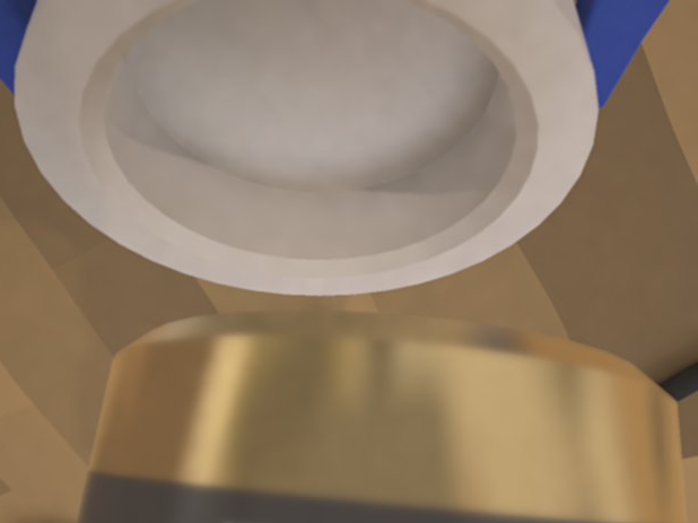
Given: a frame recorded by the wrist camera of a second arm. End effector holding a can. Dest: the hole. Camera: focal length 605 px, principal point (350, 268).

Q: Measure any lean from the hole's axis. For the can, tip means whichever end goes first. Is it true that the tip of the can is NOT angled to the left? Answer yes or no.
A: yes
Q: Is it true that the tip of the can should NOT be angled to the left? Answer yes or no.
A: no
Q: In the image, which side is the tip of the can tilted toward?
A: Right
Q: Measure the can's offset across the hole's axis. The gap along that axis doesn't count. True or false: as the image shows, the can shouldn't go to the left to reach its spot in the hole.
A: False
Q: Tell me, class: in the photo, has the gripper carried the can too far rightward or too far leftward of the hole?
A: It has carried it too far rightward.
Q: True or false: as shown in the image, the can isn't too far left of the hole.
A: True
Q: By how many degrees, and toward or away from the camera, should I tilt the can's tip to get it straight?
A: 9.9 degrees, away from the camera.
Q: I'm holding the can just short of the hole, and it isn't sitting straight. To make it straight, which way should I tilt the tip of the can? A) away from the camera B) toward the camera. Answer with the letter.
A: A
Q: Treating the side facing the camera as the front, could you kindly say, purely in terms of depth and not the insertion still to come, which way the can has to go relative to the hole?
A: Toward the back
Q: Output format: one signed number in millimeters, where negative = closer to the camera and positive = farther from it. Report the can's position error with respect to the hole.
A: -4
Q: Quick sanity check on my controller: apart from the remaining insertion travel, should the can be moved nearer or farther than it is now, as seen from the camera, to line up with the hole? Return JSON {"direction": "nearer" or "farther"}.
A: {"direction": "farther"}
